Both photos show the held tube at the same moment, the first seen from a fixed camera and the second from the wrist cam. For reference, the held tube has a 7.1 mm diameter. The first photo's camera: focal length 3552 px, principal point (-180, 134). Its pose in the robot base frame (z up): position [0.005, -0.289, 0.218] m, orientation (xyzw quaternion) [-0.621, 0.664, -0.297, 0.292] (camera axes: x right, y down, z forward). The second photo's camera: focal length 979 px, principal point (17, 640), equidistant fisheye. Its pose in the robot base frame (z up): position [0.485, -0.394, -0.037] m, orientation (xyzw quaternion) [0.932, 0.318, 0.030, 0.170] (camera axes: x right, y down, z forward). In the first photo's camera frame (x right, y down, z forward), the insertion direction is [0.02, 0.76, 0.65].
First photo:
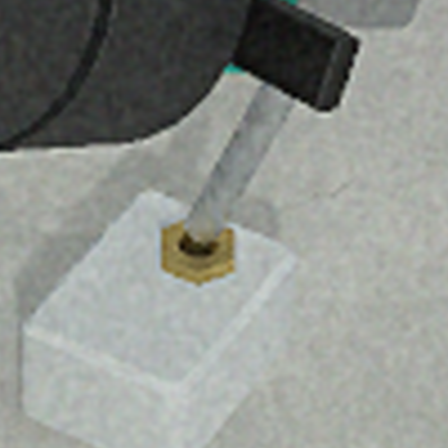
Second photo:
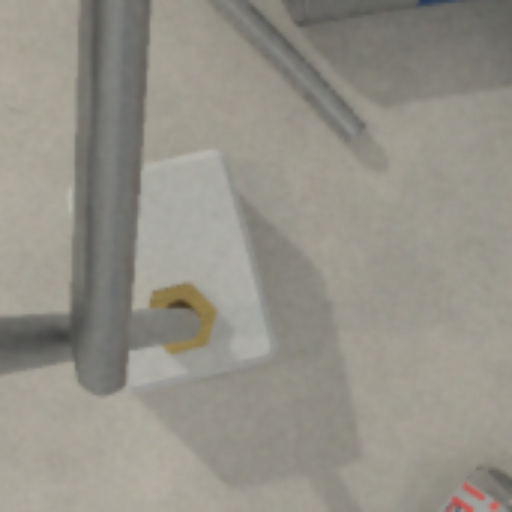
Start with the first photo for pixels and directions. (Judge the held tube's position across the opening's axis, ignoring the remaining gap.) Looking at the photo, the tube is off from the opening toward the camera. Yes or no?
No
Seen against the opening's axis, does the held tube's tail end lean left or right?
right
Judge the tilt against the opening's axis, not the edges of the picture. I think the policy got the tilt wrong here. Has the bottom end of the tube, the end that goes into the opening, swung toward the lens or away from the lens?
away
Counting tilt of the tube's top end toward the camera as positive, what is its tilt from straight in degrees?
13°
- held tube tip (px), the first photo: (202, 227)
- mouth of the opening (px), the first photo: (198, 243)
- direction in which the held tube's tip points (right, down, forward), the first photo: [-0.21, 0.55, 0.81]
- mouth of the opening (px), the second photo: (180, 318)
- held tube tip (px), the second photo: (183, 324)
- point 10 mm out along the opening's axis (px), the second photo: (186, 319)
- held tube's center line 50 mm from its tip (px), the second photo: (112, 331)
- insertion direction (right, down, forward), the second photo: [0.05, -0.34, 0.94]
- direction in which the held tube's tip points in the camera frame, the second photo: [0.39, -0.33, 0.86]
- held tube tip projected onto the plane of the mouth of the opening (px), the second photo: (182, 324)
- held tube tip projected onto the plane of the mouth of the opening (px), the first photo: (201, 239)
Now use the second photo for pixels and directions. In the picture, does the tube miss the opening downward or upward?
It misses downward in the picture.
